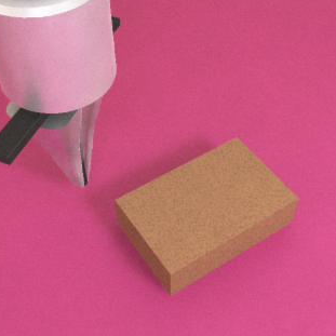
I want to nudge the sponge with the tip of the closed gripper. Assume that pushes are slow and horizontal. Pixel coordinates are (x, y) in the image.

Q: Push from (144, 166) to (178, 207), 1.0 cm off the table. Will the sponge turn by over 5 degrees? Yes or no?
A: Yes
